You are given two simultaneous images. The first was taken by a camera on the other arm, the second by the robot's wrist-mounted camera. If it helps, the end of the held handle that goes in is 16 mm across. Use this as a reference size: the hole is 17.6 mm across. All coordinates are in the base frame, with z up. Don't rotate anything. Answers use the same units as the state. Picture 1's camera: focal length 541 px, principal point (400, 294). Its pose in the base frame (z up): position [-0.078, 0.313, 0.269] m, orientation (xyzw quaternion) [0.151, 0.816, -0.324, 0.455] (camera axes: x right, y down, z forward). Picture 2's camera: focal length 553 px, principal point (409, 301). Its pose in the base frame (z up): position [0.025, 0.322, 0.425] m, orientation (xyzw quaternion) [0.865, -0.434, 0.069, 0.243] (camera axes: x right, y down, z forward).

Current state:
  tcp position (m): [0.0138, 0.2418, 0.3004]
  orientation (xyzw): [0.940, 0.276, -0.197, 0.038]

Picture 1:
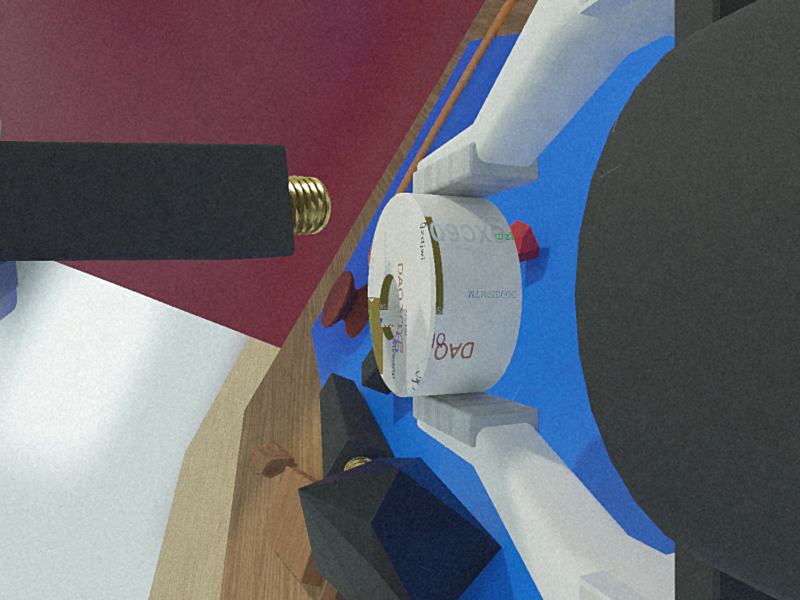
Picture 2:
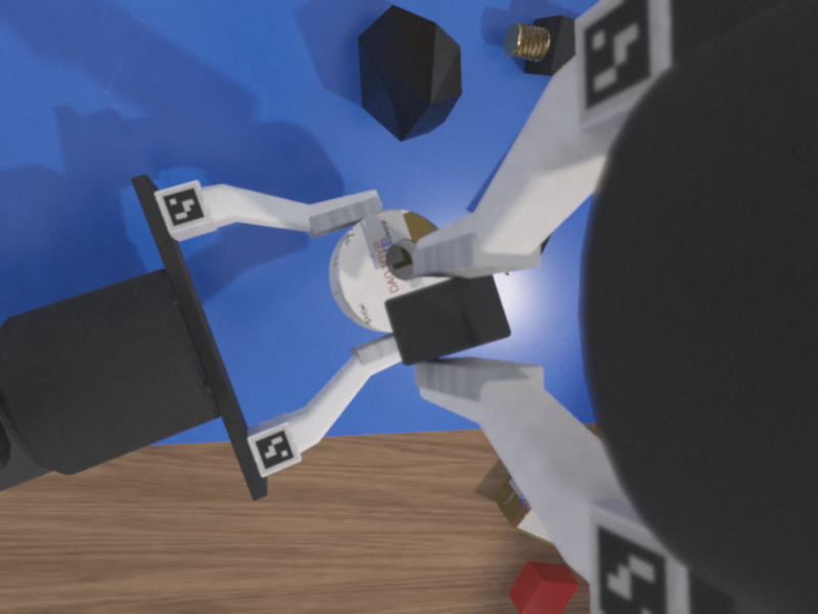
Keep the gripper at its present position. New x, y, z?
[0.0138, 0.2418, 0.3004]
